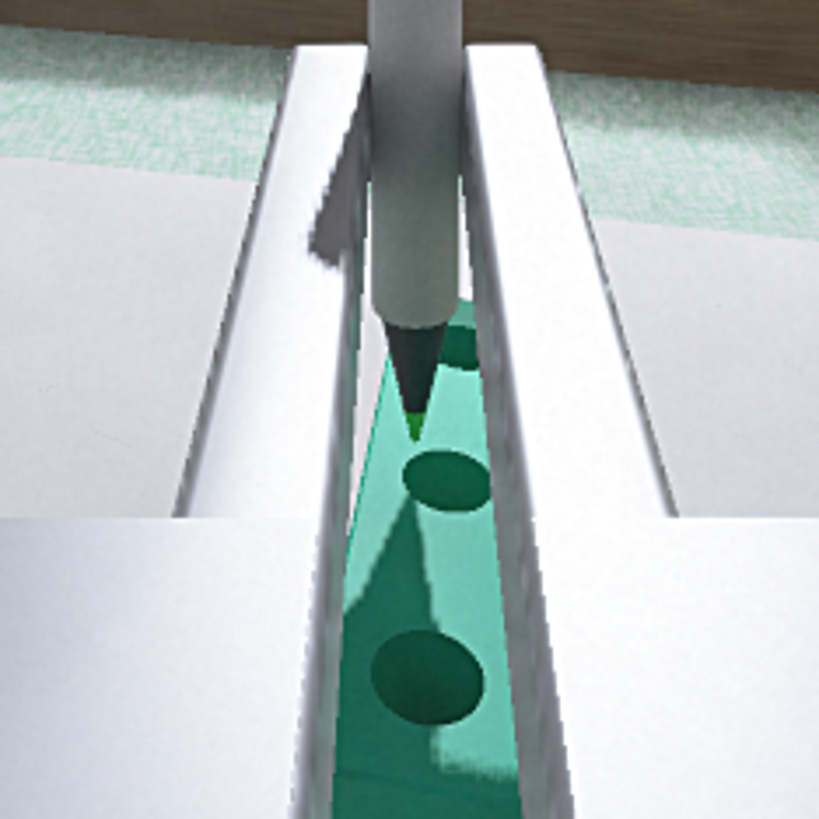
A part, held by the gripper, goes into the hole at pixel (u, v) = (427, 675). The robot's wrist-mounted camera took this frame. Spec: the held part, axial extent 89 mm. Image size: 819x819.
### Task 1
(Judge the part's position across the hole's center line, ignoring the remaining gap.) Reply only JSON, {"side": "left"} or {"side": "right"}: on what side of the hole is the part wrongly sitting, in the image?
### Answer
{"side": "left"}
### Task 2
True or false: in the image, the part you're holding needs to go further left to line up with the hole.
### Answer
False
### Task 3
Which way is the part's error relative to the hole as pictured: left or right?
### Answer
Left
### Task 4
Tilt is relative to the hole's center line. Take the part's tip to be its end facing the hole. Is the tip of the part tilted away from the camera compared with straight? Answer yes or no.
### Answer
yes
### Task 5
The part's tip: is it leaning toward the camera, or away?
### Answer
away
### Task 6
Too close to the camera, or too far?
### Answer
Too far.
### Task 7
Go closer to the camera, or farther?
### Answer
Closer.
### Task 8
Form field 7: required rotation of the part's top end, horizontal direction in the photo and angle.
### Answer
Right, 6°
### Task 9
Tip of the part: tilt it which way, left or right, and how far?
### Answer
6° to the left
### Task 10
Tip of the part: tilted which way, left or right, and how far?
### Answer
6° to the right
